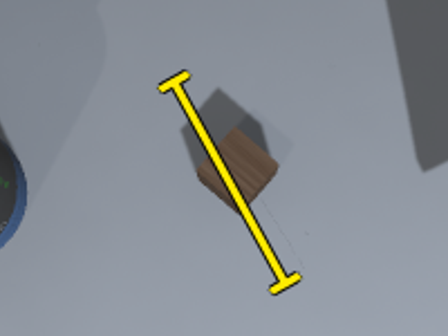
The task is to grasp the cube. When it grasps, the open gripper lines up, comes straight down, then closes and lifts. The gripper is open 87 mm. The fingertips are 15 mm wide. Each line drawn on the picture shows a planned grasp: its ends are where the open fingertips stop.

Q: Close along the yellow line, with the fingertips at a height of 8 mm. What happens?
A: It's held firmly, and lifts cleanly.
